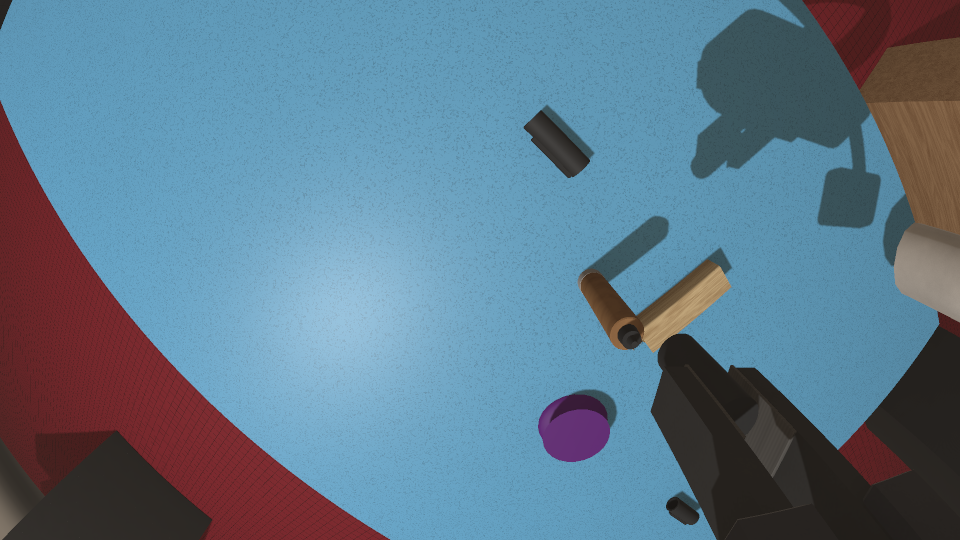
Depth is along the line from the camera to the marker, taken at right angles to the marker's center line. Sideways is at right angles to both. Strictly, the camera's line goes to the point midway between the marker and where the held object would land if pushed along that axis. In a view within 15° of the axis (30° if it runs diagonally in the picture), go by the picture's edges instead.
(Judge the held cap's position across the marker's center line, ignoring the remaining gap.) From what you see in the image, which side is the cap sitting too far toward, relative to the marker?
The right
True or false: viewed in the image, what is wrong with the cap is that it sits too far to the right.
True
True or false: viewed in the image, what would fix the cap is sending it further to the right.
False
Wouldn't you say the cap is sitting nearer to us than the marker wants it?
Yes
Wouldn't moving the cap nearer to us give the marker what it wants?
No
